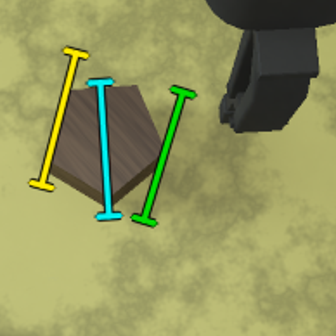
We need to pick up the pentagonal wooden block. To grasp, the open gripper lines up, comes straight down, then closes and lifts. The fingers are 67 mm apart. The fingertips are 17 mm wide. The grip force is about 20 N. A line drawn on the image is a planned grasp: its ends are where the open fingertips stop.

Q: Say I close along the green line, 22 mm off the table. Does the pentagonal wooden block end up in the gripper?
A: No.
